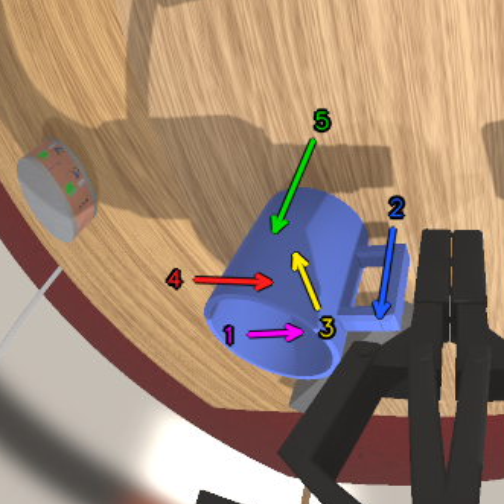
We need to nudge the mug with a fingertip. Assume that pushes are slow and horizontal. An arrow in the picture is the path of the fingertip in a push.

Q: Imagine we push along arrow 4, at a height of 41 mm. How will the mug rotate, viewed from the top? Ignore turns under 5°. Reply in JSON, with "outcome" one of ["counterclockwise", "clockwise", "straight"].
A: {"outcome": "straight"}

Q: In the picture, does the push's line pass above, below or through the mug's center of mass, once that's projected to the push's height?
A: Through it

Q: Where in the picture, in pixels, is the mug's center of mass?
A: (306, 274)

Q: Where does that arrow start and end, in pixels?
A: From (196, 279) to (269, 282)
